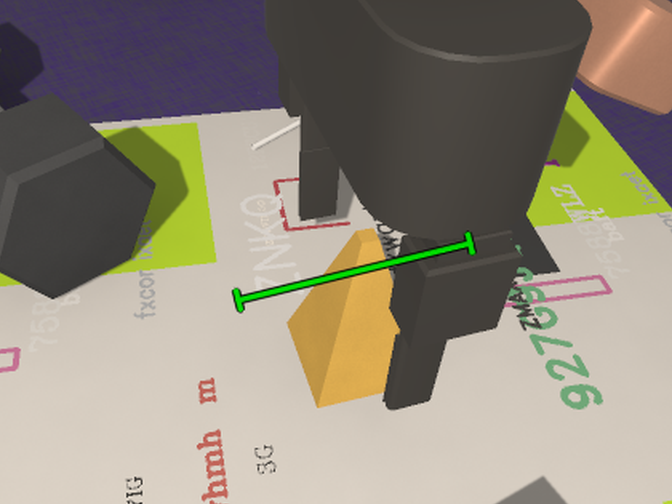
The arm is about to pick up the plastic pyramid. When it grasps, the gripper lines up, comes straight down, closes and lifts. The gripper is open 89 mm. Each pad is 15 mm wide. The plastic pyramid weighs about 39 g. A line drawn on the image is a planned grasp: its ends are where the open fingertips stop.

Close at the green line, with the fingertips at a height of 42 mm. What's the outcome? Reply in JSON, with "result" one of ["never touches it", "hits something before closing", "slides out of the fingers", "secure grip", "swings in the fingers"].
{"result": "secure grip"}
